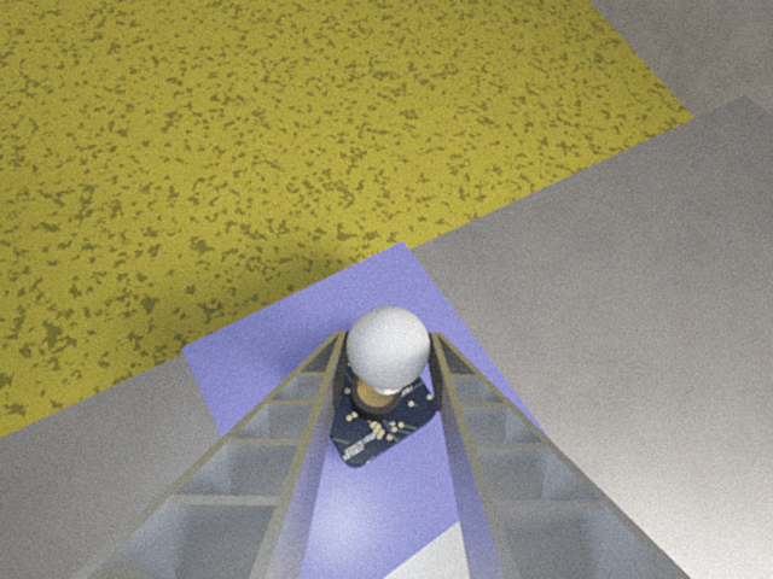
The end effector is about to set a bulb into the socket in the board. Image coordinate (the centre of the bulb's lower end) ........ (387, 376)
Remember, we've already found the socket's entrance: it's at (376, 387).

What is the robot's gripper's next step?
Tilt the bulb's back end 5° to the right, pivoting on its lower end. Move the bulb 0.24 cm to the left and 0.13 cm nearer to the camera. Then guide it straight in.

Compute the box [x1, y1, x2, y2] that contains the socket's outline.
[357, 368, 396, 406]

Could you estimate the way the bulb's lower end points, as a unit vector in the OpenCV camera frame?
[0.00, 0.47, 0.88]

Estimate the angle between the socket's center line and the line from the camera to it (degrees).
16°

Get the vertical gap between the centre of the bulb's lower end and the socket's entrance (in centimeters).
1.00 cm

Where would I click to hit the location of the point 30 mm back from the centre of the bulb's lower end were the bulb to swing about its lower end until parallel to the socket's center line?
(398, 341)

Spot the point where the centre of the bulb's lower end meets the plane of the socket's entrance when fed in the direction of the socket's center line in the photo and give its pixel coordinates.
(384, 385)
